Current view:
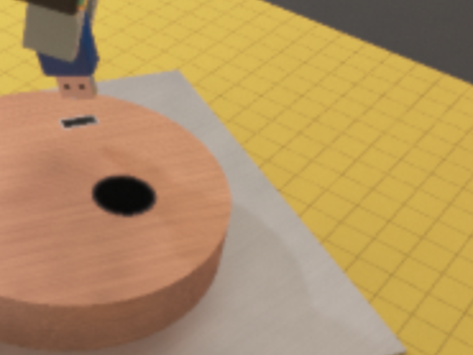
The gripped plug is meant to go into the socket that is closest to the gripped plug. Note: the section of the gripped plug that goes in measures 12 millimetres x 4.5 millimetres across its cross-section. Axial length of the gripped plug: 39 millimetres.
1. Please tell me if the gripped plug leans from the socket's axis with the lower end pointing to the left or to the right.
right
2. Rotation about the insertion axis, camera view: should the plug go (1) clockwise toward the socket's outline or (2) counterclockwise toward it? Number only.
2
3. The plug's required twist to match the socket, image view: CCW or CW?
CCW
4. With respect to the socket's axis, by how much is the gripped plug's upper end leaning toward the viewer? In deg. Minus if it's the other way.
8
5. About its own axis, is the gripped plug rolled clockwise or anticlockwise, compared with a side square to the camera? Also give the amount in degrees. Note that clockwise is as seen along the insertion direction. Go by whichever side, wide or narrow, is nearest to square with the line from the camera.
Unclear from this view: probably between 45° clockwise and 14° clockwise. I'd look again from closer, or from another side.
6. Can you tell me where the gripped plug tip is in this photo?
(80, 95)
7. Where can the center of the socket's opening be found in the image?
(79, 121)
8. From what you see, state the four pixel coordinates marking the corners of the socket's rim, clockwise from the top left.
(60, 120), (92, 115), (97, 122), (64, 128)
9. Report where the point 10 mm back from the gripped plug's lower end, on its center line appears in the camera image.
(73, 72)
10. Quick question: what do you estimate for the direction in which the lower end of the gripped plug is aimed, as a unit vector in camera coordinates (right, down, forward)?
[0.22, 0.66, 0.72]
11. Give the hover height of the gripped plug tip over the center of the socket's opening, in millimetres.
13
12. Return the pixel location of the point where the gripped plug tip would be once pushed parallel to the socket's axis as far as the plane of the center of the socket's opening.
(77, 126)
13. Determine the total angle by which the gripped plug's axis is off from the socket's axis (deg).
18
